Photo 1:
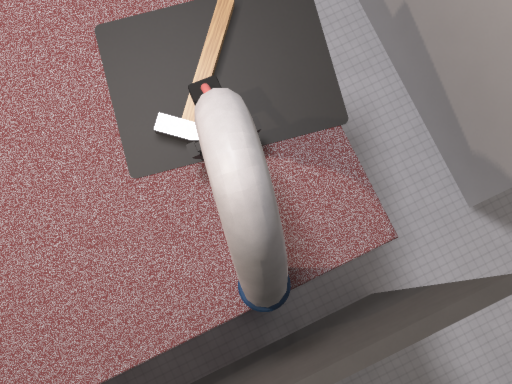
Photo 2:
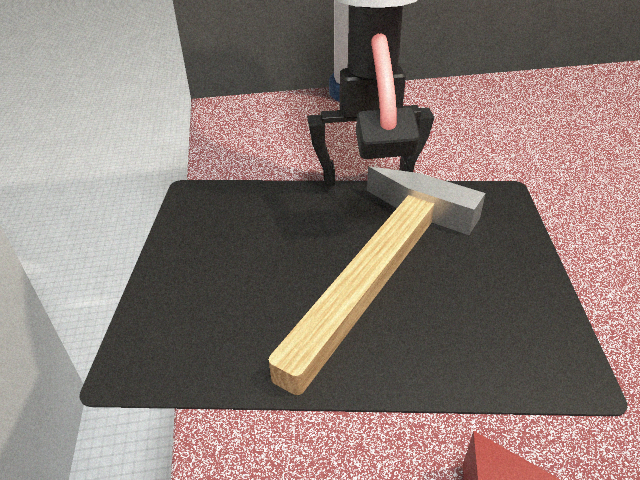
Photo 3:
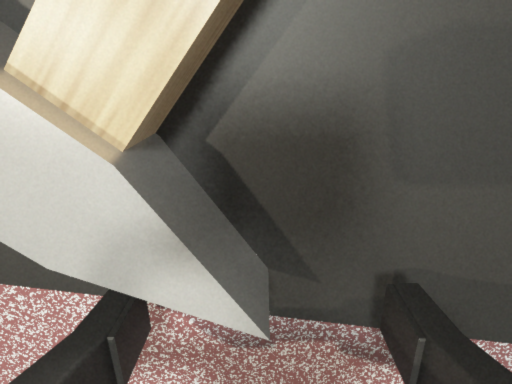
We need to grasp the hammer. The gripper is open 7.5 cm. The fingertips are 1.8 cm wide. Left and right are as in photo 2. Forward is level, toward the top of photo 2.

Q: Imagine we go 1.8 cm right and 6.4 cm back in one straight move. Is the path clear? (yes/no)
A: no
